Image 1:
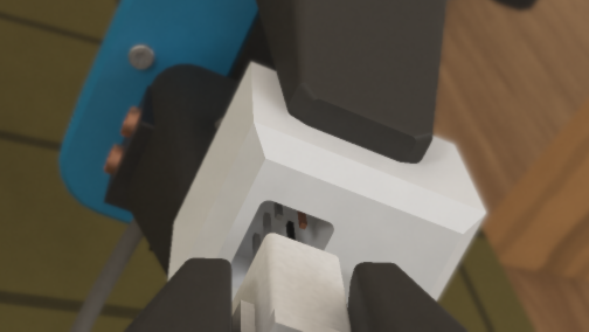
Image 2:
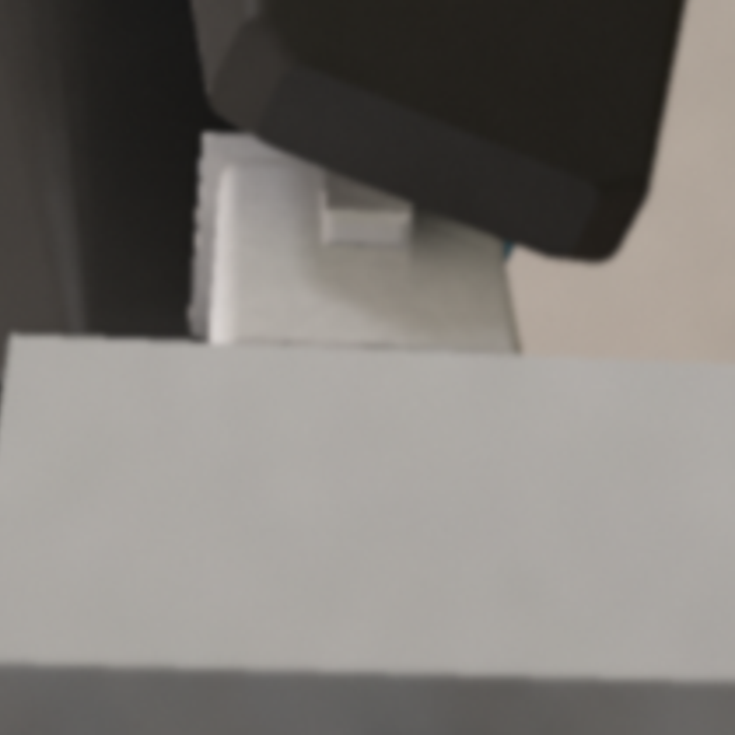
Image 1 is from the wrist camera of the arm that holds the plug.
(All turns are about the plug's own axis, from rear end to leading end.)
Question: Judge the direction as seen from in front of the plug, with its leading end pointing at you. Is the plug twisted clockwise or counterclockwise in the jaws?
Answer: counterclockwise
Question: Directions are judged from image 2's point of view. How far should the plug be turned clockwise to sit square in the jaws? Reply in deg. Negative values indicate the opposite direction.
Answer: 20
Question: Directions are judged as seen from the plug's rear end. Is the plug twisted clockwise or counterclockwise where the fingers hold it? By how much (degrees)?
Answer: 20° clockwise
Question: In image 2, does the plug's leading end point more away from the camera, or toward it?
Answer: toward
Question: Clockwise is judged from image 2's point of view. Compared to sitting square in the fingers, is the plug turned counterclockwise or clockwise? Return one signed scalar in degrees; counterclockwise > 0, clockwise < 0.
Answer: 20
